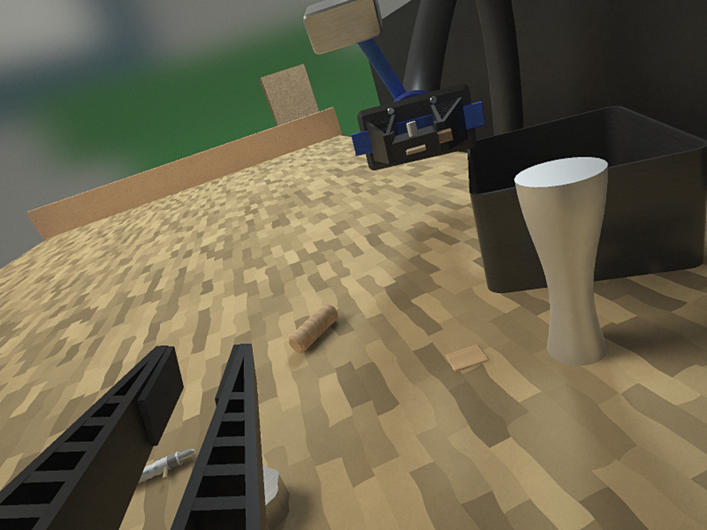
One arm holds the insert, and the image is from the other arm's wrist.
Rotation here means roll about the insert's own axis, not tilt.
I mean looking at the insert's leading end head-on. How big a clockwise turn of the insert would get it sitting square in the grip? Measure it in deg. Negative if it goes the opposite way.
2.2
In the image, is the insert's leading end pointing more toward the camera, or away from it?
toward
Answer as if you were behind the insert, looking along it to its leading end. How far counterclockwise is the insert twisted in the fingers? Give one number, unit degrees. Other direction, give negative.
-2.2
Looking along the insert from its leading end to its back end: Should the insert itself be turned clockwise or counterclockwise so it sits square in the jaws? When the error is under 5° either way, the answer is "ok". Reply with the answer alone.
ok
